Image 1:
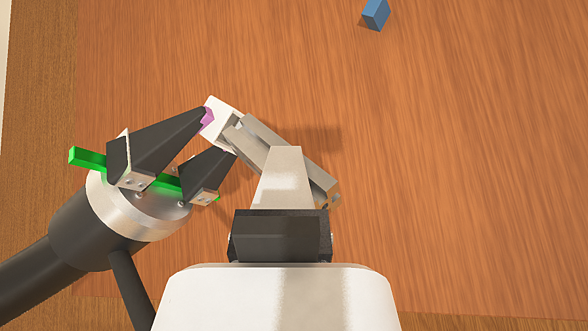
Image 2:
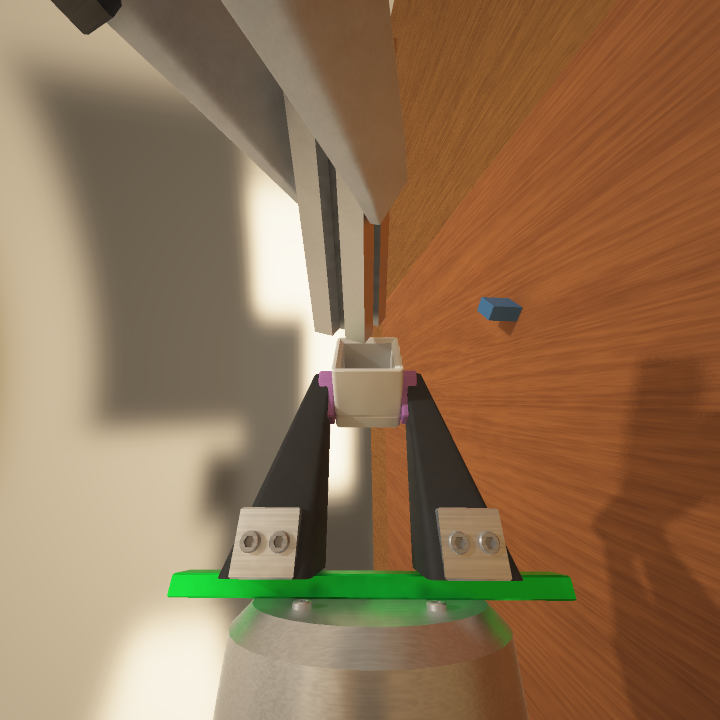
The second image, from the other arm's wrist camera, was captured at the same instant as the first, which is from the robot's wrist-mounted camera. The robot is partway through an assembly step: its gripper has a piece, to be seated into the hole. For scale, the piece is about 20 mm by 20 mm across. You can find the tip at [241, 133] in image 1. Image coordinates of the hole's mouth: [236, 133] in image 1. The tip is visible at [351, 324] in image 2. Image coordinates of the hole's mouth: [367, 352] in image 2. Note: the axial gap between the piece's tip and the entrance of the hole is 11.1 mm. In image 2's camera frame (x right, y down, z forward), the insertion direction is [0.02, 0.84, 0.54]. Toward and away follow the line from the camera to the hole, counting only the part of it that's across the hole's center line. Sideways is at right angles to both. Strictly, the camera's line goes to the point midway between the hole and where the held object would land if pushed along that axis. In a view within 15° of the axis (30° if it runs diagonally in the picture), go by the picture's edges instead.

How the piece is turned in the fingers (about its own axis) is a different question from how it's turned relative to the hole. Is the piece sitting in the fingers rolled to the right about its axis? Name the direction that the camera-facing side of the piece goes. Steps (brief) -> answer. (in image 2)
Across its tip, its midline runs from [328, 319] to [375, 329]
Square in the fingers, that would run from [332, 316] to [371, 333]
So it's rolled about 17° to the right
=> Yes
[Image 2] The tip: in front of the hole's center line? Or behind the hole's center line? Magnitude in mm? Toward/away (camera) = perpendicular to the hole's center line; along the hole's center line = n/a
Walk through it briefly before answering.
Image 2: tip at [351, 324], hole at [367, 352]
Image 1: tip at [241, 133], hole at [236, 133]
Let g be the gap along the axis, d the offset away from image 2's camera, and s the offset to the right in image 2
s ≈ -6.0 mm
In image 2 it looks 10.6 mm out along the axis: 0.87 g + 0.5 d + 0.01 s = 10.6
In image 1 it looks -1.7 mm across the axis (down is positive): -1.0 d - 0.09 s = -1.7
Solving: g = 11.0 mm, d = 2.2 mm
=> Behind, 2.2 mm
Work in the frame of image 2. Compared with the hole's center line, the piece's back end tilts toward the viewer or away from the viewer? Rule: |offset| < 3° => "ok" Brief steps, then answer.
Tip at [351, 324]
30 mm back along its center line: [347, 241]
If it were straight, that would be at [347, 239]
The difference has a component of 1.7 px toward the viewer
At about 0.57 px/mm, that's 1.7 / 0.57 = 3.0 mm
Its back end leans asin(3.0 / 30) = 6° that way, so its tip points away from the viewer
=> Toward
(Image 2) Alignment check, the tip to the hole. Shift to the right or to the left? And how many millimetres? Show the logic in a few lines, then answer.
Tip at [351, 324], hole at [367, 352]
Gap along the axis ≈ 11.1 mm
Pushed straight in, it lands at [352, 349]
Its miss has a component of 15.2 px to the left
Scale that way ≈ 2.52 px/mm
Offset = 15.2 / 2.52 = 6.0 mm
=> Right, 6.0 mm
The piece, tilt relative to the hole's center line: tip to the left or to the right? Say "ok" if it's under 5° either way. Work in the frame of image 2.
ok
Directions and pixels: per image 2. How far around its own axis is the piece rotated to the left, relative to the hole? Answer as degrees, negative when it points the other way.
+24
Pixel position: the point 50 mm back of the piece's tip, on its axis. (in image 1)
[292, 178]
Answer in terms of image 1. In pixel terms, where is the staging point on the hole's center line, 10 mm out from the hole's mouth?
[245, 139]
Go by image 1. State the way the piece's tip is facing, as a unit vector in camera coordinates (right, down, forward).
[-0.63, -0.52, 0.58]
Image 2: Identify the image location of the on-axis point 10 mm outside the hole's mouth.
[367, 329]
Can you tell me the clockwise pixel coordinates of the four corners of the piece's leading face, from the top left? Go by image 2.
[314, 331], [340, 308], [385, 317], [364, 343]
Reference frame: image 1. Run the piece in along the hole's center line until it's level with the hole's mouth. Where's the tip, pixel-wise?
[231, 127]
